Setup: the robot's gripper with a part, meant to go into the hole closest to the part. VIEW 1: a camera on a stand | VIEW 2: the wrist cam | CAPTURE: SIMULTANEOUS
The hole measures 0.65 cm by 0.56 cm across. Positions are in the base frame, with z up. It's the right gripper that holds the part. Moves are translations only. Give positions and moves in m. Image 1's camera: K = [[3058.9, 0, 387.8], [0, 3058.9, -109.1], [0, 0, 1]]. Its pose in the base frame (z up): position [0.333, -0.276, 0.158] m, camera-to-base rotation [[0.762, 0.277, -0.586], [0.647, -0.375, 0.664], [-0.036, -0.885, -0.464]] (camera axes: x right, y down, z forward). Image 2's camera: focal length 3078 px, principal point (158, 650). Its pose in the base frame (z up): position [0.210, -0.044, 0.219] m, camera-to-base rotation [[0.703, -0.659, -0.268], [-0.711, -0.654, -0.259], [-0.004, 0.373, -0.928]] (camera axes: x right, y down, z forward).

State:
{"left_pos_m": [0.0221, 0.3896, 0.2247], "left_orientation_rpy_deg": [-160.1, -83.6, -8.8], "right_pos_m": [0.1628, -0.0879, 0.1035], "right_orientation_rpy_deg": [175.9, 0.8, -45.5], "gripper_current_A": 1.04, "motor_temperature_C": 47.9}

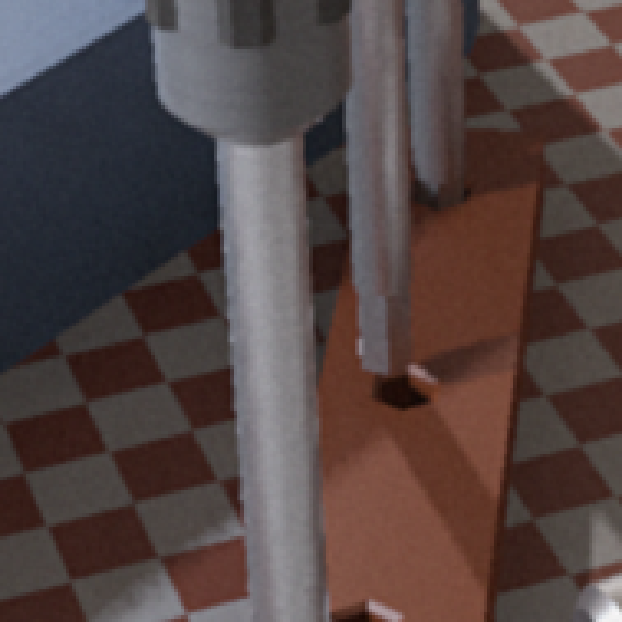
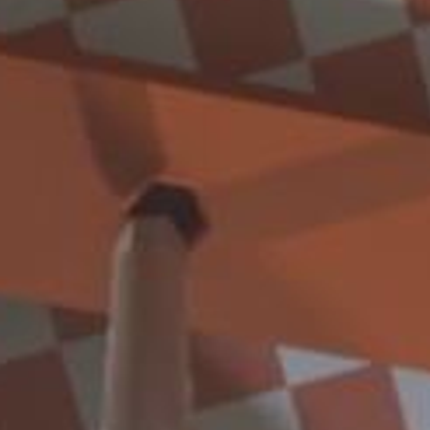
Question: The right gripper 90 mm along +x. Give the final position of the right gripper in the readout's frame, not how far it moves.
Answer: [0.2528, -0.0879, 0.1035]
